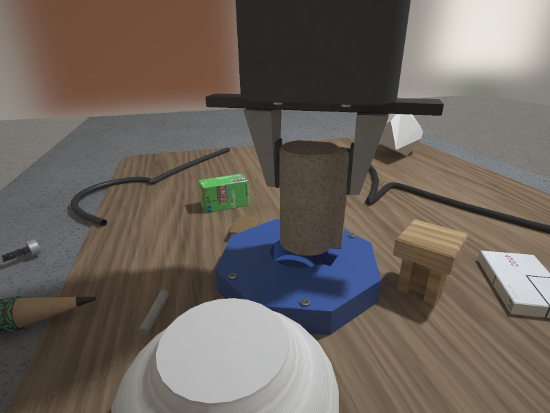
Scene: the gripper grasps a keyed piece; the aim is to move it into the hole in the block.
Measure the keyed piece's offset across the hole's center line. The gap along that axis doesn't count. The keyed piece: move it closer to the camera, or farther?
Farther
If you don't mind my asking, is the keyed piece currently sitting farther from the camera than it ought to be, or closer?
closer
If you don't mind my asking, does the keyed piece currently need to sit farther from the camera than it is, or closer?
farther
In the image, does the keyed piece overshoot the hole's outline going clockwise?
No.
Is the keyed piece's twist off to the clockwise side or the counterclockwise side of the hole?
counterclockwise
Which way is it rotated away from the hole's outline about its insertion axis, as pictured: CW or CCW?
CCW
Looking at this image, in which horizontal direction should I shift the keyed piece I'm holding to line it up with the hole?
To the left.
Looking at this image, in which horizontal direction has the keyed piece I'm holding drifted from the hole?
To the right.
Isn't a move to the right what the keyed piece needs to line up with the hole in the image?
No
